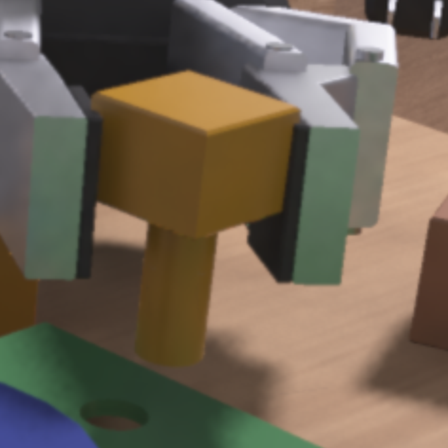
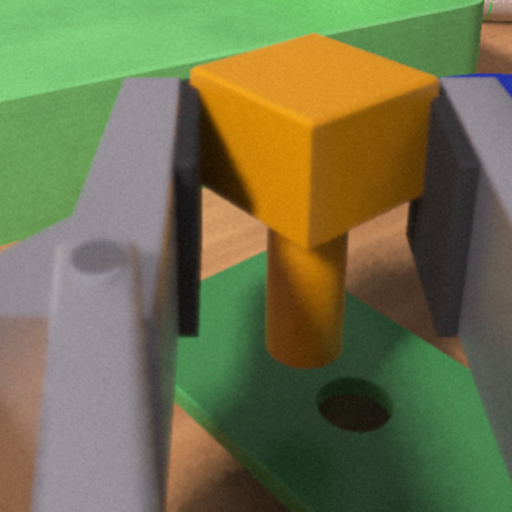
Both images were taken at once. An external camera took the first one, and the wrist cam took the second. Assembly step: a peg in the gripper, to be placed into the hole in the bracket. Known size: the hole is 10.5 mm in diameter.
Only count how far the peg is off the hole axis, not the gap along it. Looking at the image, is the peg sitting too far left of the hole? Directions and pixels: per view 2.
Yes
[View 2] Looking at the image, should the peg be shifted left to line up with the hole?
No
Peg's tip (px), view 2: (303, 342)
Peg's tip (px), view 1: (168, 352)
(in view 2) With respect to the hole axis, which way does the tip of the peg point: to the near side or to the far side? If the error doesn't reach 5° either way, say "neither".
neither
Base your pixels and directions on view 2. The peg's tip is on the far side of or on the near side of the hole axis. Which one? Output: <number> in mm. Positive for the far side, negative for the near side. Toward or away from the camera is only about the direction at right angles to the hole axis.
-1.3
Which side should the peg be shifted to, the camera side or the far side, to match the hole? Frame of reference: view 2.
The far side, 1.3 mm.
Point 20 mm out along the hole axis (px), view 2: (361, 279)
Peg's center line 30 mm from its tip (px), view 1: (190, 159)
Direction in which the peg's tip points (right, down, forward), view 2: [0.00, 0.94, 0.33]
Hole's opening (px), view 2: (354, 403)
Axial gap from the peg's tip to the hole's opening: 10.3 mm
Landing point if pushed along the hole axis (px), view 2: (301, 404)
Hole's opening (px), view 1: (114, 414)
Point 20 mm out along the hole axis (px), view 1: (126, 291)
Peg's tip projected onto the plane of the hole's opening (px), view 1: (161, 414)
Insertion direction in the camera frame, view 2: [0.00, 0.94, 0.33]
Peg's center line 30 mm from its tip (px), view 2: (310, 138)
